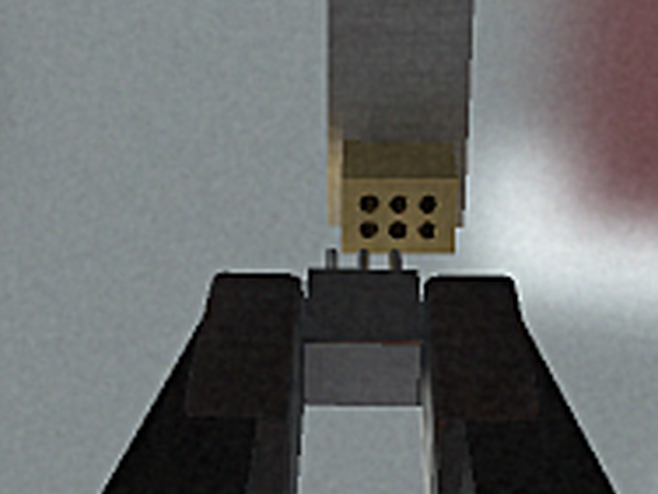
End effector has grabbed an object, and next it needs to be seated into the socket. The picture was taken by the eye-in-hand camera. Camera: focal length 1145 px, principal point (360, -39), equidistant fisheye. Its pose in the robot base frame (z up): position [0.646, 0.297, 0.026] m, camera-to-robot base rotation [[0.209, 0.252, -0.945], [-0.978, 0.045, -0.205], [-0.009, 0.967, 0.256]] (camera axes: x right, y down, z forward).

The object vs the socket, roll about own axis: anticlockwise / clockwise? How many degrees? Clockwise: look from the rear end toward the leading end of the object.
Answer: 0°
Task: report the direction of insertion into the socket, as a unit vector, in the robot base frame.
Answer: [-0.98, -0.22, 0.00]
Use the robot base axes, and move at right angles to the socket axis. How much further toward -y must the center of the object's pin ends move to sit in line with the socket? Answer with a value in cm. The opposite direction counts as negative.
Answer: 0.40
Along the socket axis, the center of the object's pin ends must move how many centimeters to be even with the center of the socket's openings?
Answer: 0.99 cm
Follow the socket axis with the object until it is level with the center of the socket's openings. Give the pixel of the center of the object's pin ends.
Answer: (363, 226)
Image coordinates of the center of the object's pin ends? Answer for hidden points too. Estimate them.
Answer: (363, 267)
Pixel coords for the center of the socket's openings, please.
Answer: (398, 217)
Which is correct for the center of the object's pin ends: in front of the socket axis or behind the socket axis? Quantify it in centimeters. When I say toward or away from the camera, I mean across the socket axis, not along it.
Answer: 0.11 cm behind
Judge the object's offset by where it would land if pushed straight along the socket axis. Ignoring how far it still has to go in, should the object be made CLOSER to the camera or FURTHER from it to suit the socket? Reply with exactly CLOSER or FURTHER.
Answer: CLOSER
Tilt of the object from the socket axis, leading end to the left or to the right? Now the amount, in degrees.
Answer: 0°
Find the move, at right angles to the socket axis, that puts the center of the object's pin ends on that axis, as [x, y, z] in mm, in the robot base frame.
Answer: [0.9, -4.0, -1.3]
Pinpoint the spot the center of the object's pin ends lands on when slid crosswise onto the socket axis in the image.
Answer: (400, 258)
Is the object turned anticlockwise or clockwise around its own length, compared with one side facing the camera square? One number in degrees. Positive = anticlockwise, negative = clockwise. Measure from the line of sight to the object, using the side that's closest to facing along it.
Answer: 0
